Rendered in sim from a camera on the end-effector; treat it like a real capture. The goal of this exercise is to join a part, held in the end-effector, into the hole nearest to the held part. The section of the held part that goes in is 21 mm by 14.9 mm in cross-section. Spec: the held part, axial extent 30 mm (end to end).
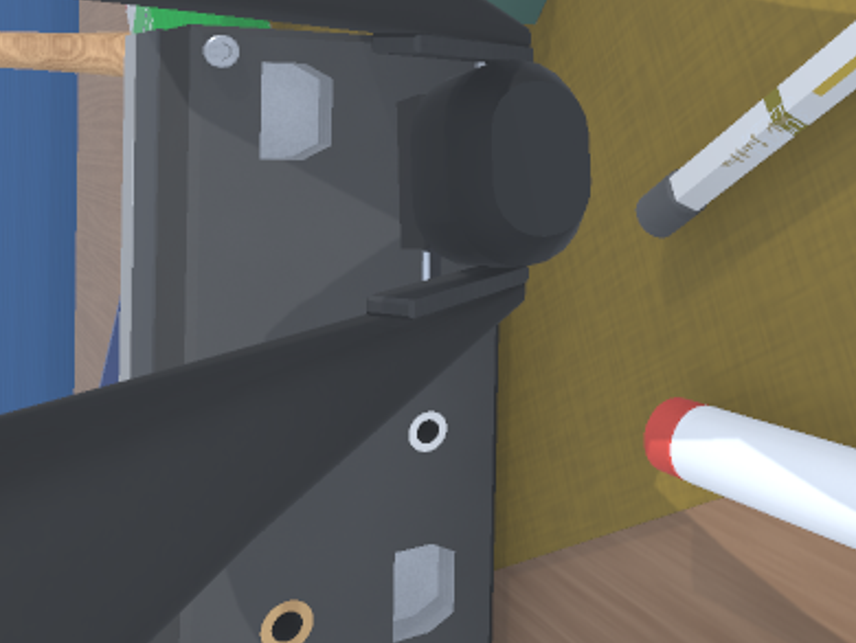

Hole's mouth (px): (297, 111)
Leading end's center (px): (447, 174)
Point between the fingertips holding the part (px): (511, 164)
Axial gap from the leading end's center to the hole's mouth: 9.02 cm
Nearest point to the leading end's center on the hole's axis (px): (474, 123)
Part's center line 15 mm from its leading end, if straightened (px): (492, 181)
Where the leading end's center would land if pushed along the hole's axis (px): (276, 145)

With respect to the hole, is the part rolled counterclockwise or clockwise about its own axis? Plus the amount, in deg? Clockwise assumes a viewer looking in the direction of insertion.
0°

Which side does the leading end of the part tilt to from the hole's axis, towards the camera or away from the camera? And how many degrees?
2° away

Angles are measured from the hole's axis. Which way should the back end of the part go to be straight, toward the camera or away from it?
Away from the camera, by 2°.

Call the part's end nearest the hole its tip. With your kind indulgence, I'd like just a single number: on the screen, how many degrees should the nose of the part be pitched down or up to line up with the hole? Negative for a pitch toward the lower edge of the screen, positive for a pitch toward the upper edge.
+8°

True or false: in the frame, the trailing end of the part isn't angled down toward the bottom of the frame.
True

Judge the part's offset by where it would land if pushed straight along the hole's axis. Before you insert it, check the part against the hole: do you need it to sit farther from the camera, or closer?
Farther

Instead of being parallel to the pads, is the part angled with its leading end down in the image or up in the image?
Down
